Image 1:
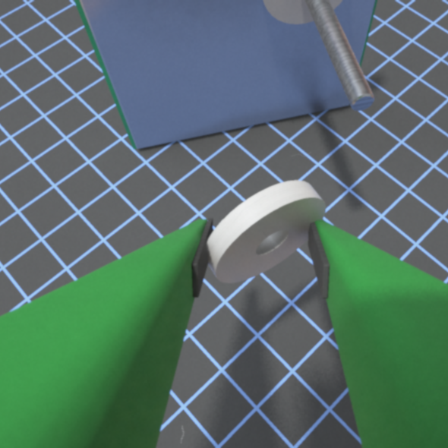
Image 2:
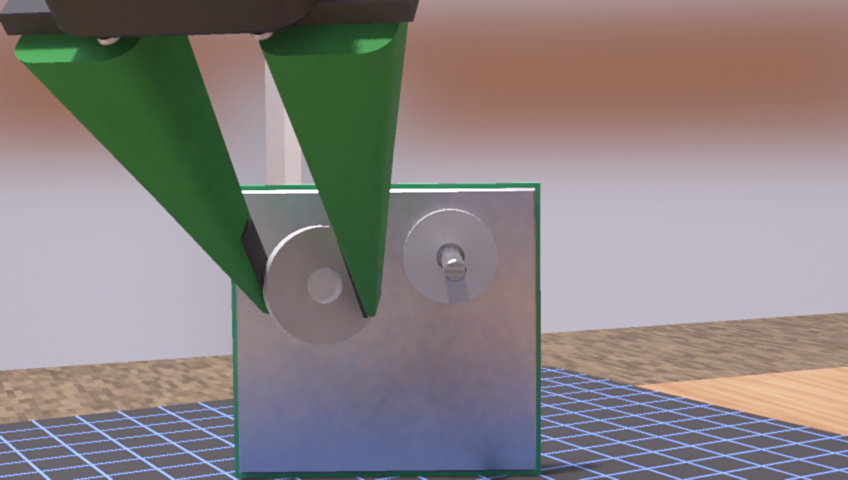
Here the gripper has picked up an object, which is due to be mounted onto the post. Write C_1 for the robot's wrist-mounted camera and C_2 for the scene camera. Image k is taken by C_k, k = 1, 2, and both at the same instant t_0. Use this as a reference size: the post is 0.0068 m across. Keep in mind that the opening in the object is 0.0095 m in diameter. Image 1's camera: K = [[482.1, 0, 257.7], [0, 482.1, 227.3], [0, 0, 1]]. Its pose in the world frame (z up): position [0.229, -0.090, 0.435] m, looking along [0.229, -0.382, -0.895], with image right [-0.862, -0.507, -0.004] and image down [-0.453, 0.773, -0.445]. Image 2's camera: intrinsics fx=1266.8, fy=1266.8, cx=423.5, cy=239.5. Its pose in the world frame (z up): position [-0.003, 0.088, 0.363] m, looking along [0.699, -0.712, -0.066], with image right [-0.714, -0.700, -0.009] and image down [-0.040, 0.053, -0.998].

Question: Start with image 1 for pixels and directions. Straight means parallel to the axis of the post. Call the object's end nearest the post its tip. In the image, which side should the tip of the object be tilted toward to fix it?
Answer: Right
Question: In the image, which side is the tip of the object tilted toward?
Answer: Left
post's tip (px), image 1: (363, 103)
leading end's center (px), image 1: (259, 225)
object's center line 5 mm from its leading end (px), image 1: (270, 240)
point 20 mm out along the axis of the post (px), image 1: (389, 161)
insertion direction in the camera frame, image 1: [-0.25, -0.87, 0.43]
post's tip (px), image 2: (455, 271)
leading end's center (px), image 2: (319, 284)
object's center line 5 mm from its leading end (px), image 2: (324, 285)
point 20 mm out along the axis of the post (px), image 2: (457, 277)
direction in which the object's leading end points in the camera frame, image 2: [-0.31, -0.04, 0.95]
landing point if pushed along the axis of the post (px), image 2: (327, 273)
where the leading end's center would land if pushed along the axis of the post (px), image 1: (232, 131)
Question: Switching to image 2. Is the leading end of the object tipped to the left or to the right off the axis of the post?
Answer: left
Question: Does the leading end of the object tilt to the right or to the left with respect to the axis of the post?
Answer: left
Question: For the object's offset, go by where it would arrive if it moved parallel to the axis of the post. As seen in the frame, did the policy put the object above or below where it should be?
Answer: Below
